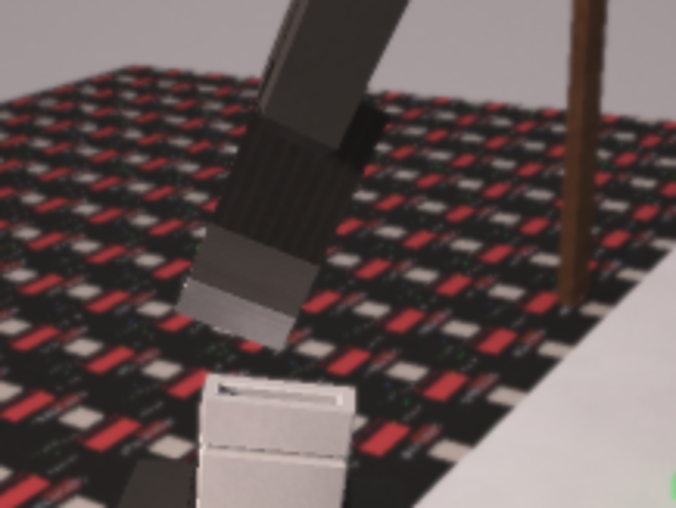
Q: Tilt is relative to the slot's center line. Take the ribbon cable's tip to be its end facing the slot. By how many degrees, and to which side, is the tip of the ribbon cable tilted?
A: 16° to the left

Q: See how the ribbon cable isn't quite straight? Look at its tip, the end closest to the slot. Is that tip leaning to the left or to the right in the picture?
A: Left

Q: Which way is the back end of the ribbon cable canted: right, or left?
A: It's canted right.

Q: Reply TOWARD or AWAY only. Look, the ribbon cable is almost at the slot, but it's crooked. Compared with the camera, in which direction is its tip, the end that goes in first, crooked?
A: AWAY

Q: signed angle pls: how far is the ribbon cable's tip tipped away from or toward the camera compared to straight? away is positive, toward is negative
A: +8°

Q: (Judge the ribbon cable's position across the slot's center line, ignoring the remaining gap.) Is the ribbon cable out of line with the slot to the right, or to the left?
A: left

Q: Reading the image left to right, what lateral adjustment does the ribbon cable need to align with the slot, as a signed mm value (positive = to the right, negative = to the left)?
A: +5.3 mm

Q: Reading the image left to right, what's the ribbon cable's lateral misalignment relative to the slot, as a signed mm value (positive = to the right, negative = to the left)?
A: -5.3 mm
